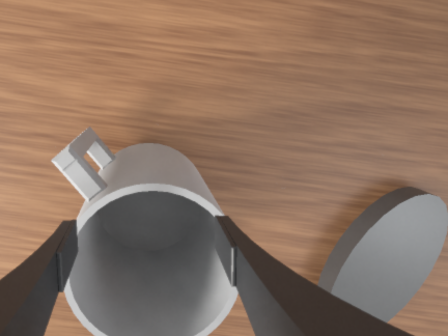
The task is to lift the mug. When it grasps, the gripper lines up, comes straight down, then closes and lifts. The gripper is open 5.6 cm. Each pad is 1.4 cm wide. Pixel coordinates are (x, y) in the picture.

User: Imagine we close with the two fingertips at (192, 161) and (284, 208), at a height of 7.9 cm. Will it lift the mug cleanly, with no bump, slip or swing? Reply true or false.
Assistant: false
